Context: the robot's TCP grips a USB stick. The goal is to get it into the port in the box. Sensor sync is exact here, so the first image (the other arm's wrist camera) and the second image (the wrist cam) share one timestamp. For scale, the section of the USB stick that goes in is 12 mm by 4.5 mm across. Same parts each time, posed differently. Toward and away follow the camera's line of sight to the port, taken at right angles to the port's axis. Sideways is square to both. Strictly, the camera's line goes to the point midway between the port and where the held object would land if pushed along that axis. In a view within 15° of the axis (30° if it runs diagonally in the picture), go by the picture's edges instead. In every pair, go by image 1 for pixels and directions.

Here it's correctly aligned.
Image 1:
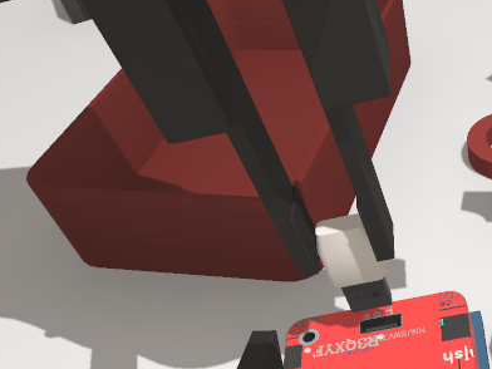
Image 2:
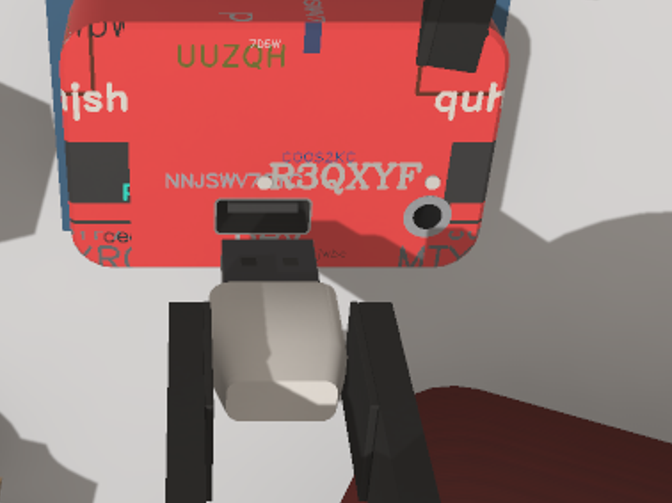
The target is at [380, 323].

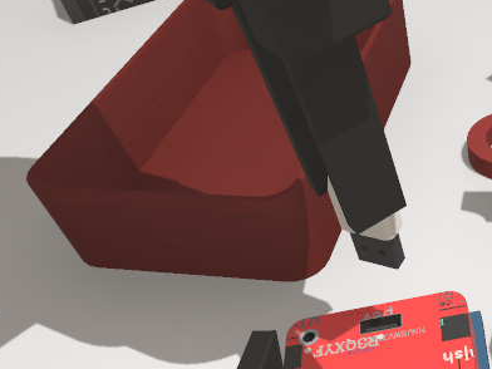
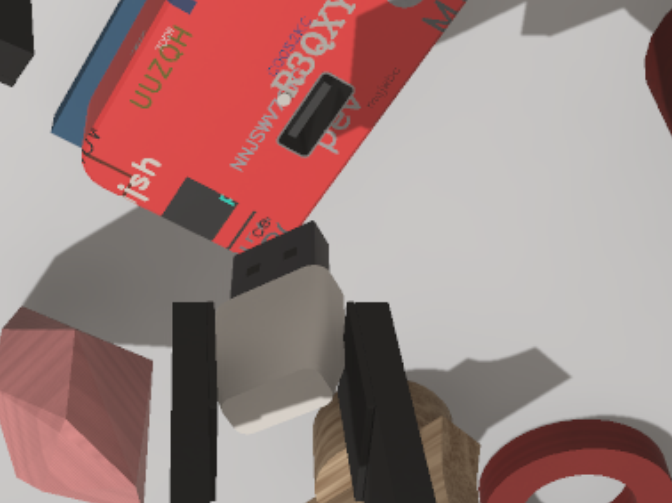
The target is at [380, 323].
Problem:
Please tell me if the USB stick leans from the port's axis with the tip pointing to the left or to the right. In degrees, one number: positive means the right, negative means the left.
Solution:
-2.2
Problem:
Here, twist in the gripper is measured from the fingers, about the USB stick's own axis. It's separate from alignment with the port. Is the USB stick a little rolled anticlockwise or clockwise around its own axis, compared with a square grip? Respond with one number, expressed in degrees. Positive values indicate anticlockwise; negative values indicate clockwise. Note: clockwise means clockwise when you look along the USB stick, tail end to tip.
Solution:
31.2
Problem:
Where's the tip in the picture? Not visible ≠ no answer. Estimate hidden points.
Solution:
[382, 259]

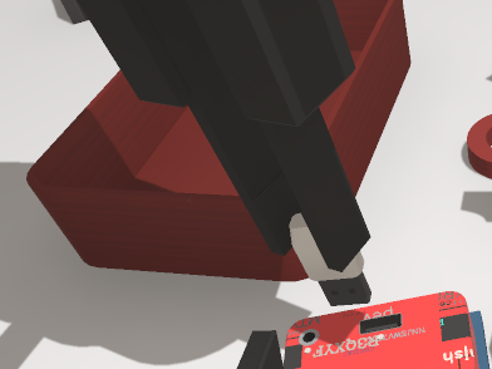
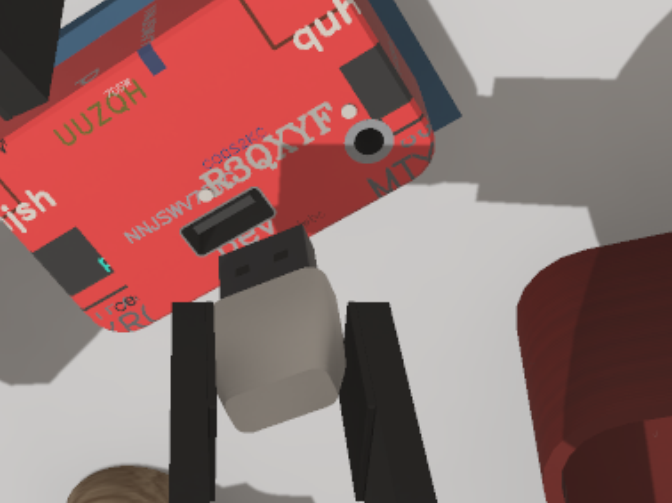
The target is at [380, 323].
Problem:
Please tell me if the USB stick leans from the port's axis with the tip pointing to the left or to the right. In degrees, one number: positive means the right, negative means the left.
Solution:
0.8
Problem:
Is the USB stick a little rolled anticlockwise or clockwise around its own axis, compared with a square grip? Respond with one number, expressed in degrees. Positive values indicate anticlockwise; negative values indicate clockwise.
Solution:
25.1
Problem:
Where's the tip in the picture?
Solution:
[351, 299]

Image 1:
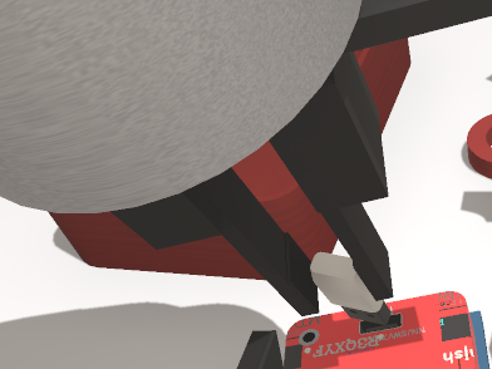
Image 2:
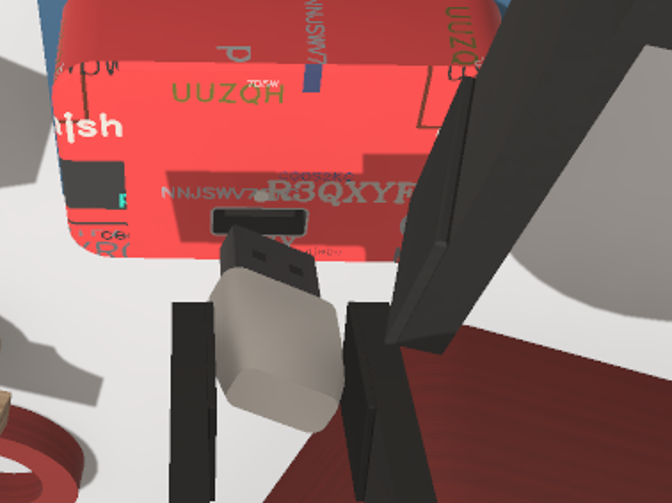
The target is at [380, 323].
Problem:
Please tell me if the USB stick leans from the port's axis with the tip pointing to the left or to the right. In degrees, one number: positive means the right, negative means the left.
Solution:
6.2
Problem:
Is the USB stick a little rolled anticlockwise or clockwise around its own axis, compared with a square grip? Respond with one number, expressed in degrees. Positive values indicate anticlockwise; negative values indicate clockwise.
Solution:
-25.0
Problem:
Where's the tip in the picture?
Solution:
[370, 314]

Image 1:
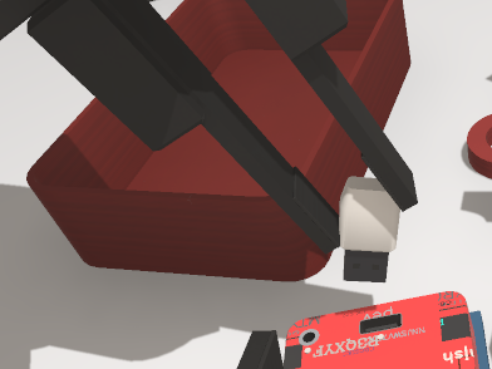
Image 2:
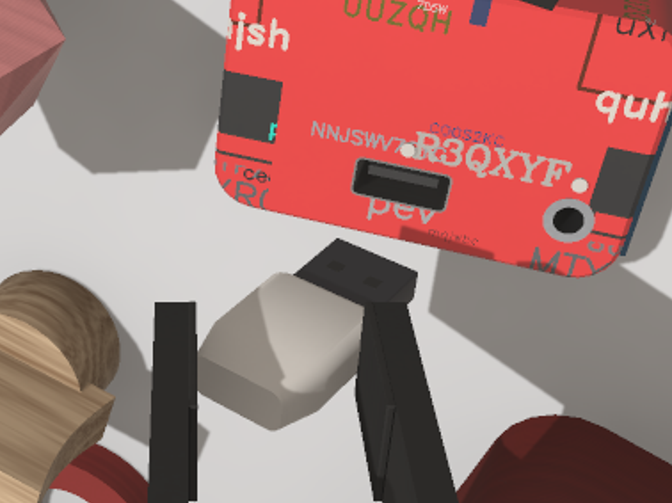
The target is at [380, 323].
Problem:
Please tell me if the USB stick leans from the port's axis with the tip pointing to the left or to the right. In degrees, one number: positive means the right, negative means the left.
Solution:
-20.5
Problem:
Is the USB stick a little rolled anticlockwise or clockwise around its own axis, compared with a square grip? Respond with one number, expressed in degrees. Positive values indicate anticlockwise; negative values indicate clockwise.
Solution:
-1.1
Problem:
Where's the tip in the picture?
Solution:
[364, 277]
